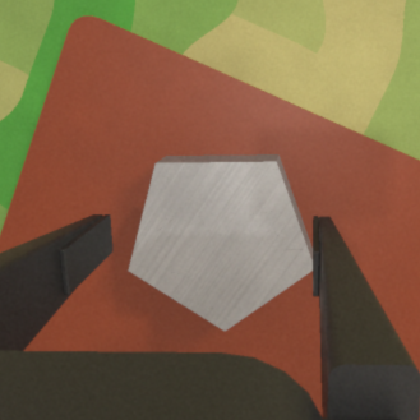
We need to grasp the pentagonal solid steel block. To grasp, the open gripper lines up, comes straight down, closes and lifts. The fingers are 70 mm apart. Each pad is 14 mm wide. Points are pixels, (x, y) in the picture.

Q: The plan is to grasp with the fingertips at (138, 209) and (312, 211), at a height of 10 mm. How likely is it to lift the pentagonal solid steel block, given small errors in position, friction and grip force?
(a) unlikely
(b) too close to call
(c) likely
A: b
